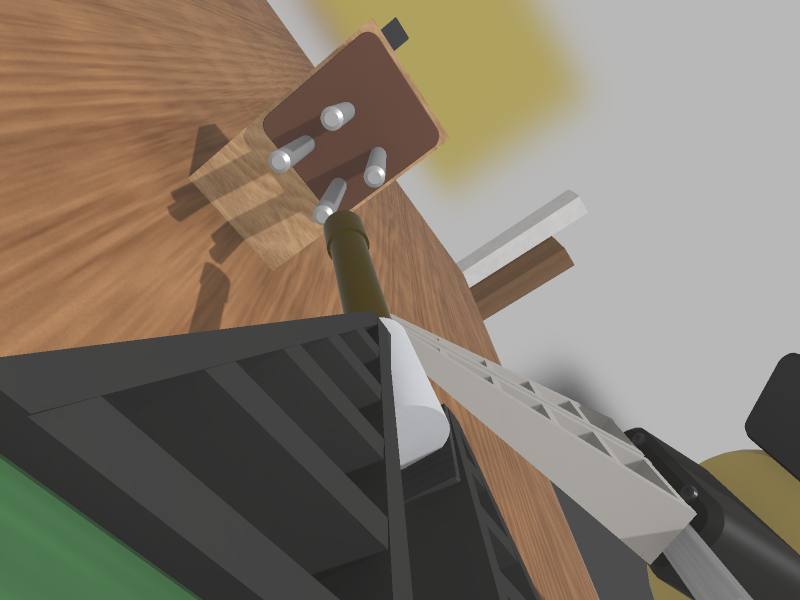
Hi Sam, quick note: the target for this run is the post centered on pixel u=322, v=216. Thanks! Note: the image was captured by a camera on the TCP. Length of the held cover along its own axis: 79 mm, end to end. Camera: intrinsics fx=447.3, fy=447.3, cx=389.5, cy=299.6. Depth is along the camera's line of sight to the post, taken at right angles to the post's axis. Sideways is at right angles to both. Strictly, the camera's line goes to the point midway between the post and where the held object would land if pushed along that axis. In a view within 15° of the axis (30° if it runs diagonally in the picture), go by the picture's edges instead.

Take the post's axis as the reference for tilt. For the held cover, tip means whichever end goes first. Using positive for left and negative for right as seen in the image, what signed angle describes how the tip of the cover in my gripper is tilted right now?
16°

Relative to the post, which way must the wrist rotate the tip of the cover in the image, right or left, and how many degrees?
Right, 16 degrees

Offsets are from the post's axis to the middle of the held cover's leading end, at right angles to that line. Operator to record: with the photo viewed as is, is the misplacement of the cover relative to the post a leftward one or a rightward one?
Rightward

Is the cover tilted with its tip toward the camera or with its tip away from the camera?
It's tilted 6° with its tip toward the camera.

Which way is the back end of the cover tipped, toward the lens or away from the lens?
Away from the lens

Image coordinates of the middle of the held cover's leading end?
[343, 228]

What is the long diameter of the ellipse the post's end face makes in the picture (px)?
13 px

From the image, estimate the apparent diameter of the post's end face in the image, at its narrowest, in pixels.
12 px

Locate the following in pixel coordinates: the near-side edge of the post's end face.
[324, 211]

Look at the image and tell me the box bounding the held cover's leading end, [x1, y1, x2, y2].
[323, 209, 363, 245]

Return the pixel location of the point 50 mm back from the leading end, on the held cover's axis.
[371, 331]

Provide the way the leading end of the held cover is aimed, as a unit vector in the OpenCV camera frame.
[-0.21, -0.59, 0.78]

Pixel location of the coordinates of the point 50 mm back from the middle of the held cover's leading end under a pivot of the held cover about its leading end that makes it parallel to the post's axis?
[321, 294]

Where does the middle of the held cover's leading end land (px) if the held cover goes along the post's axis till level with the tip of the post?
[345, 221]
